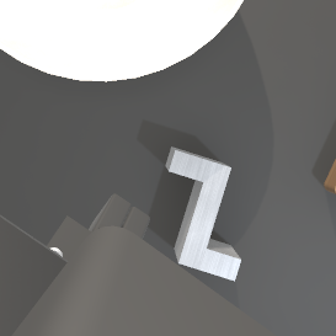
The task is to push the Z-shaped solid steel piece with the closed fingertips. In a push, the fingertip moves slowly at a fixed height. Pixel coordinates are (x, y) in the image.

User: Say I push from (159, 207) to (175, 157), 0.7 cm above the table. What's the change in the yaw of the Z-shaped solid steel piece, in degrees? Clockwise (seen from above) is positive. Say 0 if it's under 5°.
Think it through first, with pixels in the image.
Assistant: In the image, it goes mostly up.
The center of mass is at (201, 210).
The push's line passes left of the center of mass.
Pushing up, left of the center of mass, turns it clockwise.
Answer: 17
